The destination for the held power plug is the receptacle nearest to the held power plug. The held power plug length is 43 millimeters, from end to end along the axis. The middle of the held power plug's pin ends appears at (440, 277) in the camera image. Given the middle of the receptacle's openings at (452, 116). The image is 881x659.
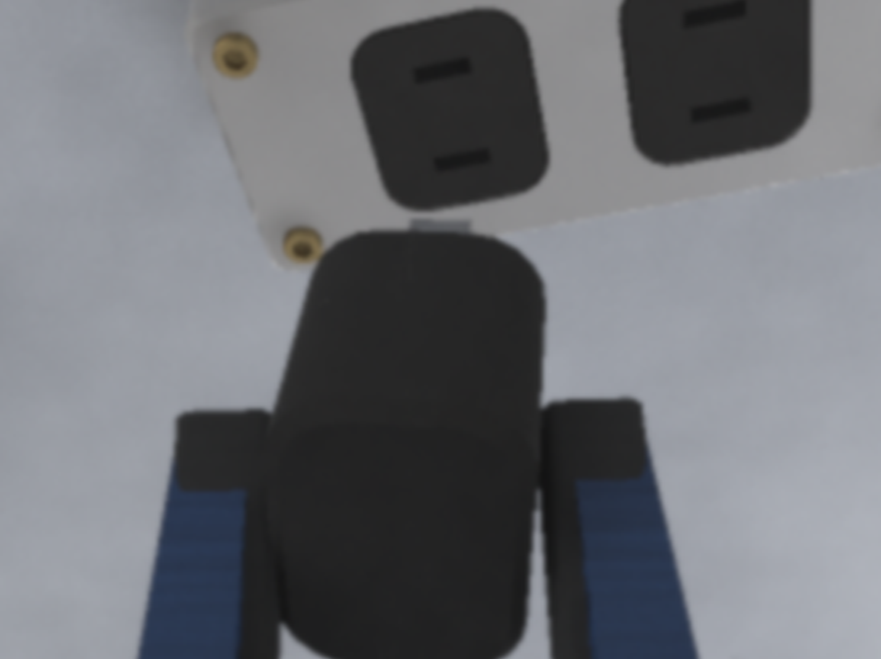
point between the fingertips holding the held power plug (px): (408, 435)
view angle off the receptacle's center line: 33°
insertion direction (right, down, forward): [0.02, -0.76, 0.65]
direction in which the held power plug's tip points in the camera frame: [0.12, -0.67, 0.73]
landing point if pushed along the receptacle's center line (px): (438, 116)
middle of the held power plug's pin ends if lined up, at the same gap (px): (456, 277)
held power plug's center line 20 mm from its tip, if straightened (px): (442, 410)
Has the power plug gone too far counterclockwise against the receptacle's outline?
No
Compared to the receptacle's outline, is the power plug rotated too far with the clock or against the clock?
with
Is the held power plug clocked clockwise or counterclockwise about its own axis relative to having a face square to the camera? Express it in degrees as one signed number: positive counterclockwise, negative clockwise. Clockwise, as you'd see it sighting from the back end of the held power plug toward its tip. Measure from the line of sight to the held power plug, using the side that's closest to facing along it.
7
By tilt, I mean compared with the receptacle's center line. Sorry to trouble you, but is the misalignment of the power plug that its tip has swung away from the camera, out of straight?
Yes
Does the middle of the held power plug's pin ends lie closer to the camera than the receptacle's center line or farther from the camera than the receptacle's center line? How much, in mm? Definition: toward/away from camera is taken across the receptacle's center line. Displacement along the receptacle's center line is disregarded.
0 mm
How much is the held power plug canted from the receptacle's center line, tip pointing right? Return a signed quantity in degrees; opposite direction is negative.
5
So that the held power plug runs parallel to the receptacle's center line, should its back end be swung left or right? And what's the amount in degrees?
5° right
